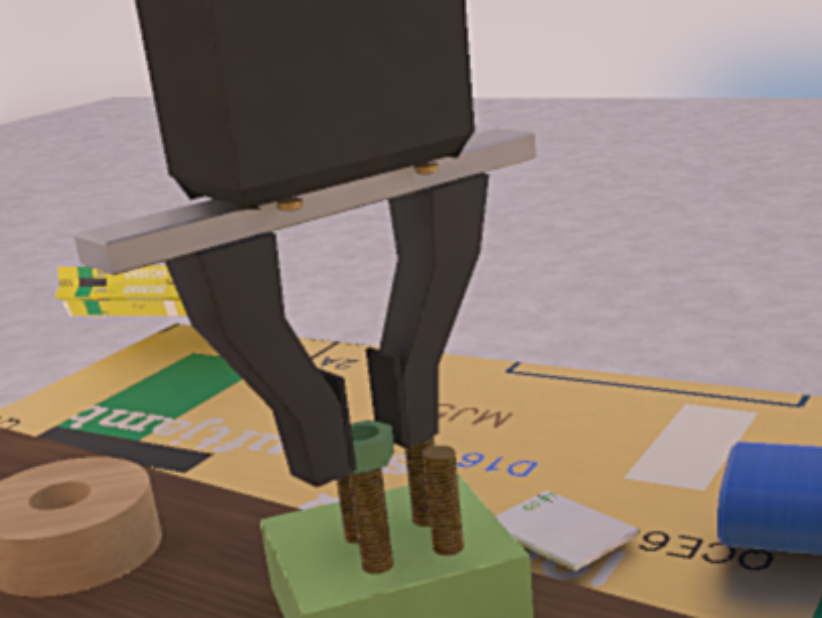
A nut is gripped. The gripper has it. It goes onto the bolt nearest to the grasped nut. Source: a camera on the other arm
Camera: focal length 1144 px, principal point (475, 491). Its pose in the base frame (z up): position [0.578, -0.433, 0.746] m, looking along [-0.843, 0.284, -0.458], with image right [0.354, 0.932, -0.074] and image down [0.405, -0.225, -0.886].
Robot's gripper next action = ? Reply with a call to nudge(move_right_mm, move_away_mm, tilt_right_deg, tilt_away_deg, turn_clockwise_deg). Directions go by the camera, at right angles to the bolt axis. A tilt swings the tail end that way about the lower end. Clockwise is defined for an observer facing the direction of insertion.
nudge(0.0, 0.1, 0, 0, 0)

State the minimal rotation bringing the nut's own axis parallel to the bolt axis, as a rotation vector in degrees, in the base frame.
[0, 0, 0]

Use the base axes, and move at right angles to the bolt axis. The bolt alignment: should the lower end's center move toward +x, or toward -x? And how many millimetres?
-x, 0.1 mm

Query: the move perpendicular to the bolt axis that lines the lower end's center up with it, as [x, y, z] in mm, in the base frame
[-0.1, 0.0, 0.0]

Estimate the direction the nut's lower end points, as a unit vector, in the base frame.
[0.00, 0.00, -1.00]

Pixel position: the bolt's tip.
(365, 468)

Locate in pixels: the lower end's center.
(363, 459)

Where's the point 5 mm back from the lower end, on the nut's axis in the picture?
(361, 440)

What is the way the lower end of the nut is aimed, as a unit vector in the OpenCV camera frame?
[0.07, 0.89, 0.46]

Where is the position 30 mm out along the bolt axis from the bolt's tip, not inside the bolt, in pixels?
(348, 345)

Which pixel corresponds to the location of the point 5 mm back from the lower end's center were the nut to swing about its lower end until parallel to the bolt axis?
(361, 440)

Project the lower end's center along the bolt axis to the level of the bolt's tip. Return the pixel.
(365, 469)
